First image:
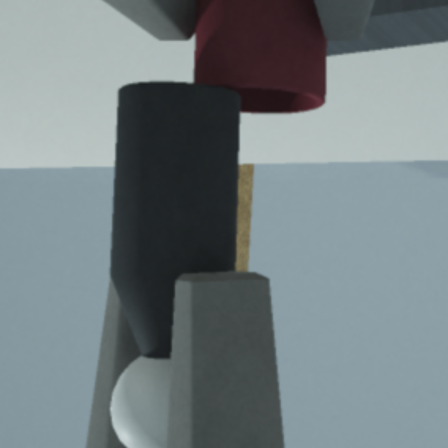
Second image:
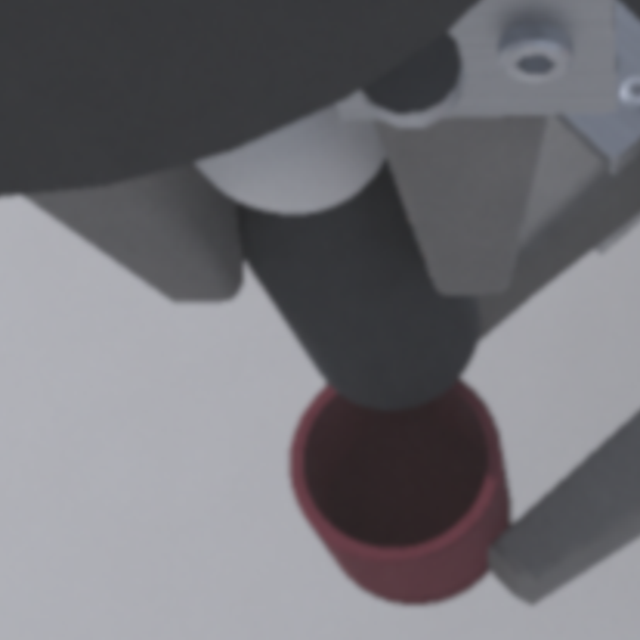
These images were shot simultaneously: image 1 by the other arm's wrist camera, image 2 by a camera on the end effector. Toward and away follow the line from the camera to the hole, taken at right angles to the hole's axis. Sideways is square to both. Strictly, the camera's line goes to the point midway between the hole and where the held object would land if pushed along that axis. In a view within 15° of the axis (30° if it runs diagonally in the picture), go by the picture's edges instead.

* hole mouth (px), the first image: [260, 101]
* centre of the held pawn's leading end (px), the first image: [180, 91]
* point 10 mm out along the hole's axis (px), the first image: [258, 155]
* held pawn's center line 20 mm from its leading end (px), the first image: [176, 210]
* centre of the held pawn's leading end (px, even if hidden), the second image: [394, 327]
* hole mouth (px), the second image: [395, 458]
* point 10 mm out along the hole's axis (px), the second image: [384, 429]
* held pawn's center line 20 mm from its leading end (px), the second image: [360, 255]
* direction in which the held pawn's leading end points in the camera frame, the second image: [0.01, 0.21, 0.98]
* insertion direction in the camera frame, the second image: [-0.03, 0.24, 0.97]
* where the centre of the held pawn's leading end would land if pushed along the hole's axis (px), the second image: [394, 329]
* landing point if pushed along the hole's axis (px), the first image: [181, 88]
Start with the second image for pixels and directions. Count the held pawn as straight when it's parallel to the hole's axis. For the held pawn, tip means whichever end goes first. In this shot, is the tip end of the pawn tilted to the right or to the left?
It's tilted to the right.
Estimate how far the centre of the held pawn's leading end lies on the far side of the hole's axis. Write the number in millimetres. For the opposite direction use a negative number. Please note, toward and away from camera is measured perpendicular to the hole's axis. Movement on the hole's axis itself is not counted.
15
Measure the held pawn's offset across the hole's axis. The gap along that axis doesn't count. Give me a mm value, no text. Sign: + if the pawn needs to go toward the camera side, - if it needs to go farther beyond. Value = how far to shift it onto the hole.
15
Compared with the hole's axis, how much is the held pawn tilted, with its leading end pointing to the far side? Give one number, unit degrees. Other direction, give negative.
1
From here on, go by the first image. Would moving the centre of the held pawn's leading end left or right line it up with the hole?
right
